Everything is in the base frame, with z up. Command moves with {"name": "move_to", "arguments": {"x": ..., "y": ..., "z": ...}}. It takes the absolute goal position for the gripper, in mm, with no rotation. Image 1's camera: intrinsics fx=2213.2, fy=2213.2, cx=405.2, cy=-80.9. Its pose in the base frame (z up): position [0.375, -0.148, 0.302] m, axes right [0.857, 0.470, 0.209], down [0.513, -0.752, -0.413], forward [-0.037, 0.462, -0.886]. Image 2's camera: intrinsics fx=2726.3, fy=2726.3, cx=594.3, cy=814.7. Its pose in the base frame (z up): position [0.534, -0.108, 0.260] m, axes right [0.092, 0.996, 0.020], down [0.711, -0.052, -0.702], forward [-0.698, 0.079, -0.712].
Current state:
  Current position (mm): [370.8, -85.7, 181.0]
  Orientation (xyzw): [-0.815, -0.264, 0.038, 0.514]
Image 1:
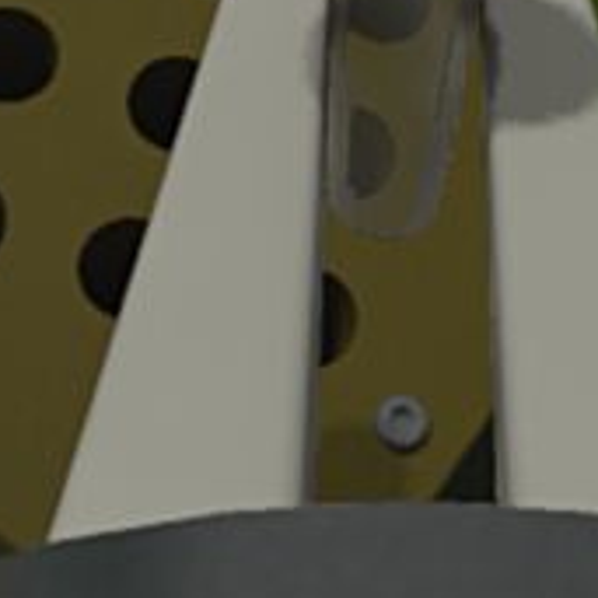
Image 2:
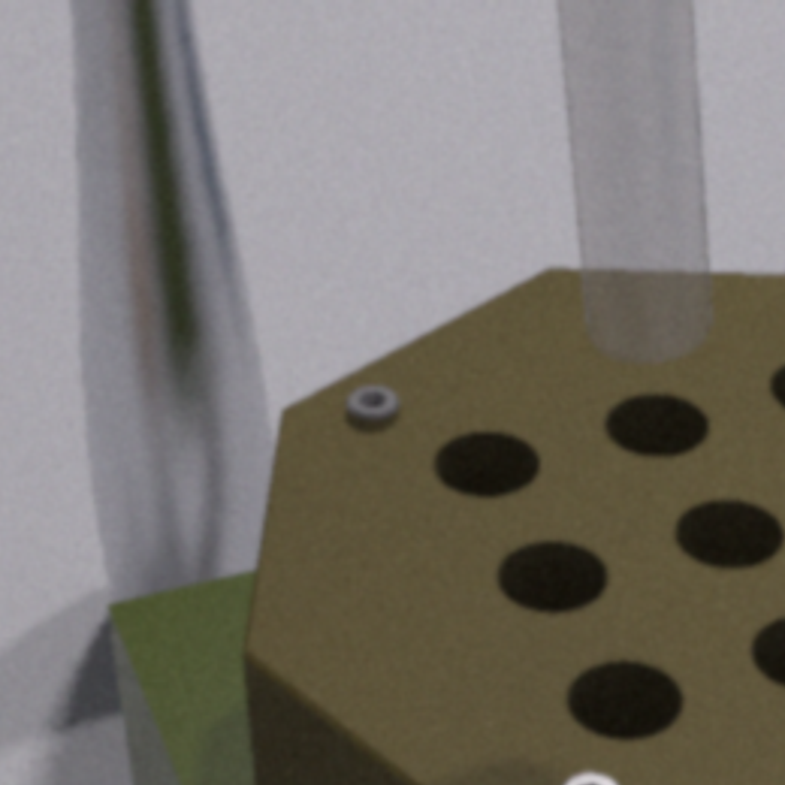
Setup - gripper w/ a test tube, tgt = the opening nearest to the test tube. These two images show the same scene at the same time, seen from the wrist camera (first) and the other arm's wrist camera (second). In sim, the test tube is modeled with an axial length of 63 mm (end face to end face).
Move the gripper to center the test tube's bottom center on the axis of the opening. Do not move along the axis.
{"name": "move_to", "arguments": {"x": 371.3, "y": -86.6, "z": 181.0}}

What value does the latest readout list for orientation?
[-0.815, -0.264, 0.038, 0.514]
